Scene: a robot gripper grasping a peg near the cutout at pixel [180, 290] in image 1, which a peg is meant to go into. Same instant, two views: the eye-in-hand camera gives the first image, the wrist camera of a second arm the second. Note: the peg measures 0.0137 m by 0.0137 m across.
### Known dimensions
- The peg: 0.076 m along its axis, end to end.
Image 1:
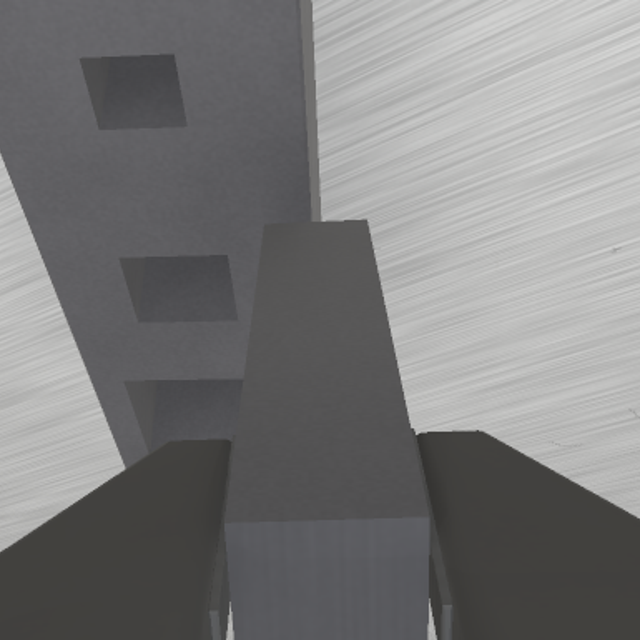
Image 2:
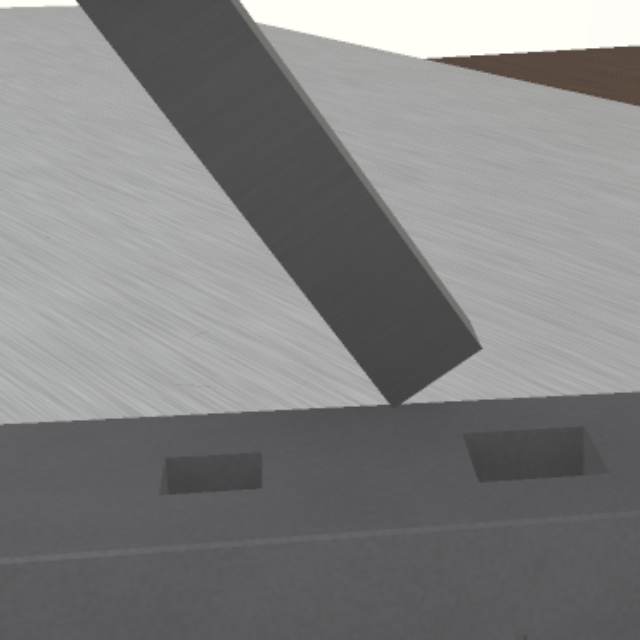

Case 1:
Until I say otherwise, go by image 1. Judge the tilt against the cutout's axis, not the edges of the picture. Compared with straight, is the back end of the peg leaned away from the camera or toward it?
Toward the camera

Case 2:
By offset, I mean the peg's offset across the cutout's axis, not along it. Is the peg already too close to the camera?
Yes

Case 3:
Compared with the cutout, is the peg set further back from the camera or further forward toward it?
Further forward

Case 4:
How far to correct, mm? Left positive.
19 mm

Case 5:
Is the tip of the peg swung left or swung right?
It's swung right.

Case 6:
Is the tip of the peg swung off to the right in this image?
Yes.
